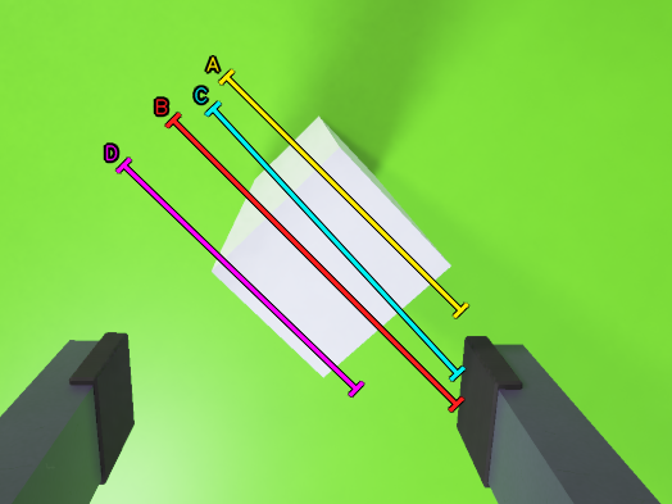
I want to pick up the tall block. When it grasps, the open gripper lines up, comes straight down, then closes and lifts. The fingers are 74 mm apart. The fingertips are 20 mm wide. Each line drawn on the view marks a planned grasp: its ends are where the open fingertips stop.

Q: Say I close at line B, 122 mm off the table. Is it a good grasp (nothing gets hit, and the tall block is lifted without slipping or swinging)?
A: No
